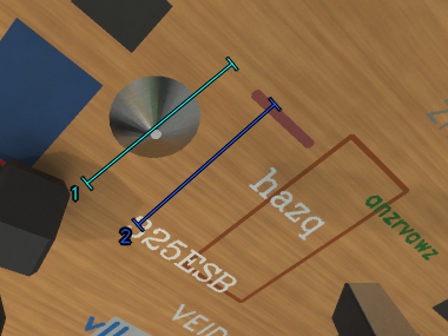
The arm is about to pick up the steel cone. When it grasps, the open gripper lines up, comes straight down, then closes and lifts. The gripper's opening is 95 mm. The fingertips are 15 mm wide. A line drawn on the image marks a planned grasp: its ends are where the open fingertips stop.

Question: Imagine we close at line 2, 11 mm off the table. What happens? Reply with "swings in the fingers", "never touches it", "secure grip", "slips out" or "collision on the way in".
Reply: never touches it
